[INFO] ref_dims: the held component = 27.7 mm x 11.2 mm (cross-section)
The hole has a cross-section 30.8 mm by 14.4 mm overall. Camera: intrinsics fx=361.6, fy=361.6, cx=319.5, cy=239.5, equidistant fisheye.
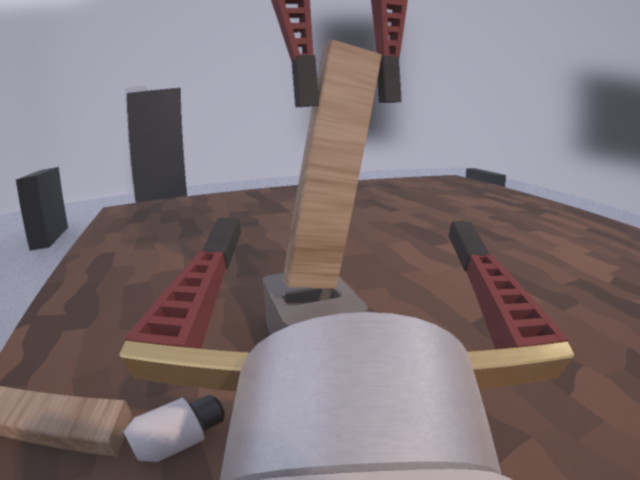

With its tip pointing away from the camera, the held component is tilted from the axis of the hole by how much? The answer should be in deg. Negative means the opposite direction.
-3
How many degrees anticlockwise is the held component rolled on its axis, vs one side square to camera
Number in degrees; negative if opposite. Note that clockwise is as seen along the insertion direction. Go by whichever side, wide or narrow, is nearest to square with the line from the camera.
+22
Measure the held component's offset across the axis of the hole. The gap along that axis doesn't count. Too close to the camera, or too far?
Too close.
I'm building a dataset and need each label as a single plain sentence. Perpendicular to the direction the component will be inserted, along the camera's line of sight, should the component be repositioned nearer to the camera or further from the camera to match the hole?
It should be repositioned further from the camera.
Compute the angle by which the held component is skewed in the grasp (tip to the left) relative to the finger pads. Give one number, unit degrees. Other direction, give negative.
+15
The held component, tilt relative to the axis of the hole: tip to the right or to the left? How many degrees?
11° left
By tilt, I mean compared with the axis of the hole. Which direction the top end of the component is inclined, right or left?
It is inclined to the right.
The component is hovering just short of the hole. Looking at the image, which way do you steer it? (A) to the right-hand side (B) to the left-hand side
A
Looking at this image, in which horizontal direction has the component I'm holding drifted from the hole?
To the left.
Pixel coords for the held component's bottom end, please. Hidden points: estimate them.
(309, 283)
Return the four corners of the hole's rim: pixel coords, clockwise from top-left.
(281, 293), (332, 285), (342, 296), (288, 305)
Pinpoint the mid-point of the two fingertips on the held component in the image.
(350, 104)
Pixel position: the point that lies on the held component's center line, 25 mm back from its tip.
(318, 238)
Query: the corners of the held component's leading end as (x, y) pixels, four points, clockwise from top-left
(282, 278), (329, 279), (337, 288), (287, 287)
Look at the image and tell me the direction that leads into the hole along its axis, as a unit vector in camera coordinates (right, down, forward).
[0.01, 0.95, 0.33]
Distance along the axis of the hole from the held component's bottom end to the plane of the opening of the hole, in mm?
9 mm
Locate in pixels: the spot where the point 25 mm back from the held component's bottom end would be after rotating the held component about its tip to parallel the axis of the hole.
(308, 238)
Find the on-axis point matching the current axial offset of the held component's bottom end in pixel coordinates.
(311, 279)
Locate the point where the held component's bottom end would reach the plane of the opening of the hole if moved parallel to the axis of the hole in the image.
(310, 298)
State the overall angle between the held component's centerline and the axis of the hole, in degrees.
11
